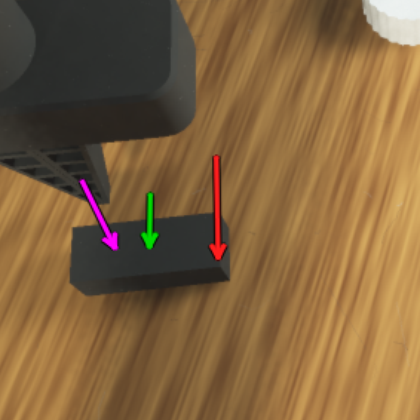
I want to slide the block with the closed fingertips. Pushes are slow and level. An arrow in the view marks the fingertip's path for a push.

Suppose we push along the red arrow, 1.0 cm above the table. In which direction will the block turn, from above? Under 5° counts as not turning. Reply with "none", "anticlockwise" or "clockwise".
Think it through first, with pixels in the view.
The push goes from (216, 157) to (218, 257).
In the view, it goes mostly down.
The center of mass is at (152, 254).
The push's line passes right of the center of mass.
Pushing down, right of the center of mass, turns it clockwise.
Answer: clockwise
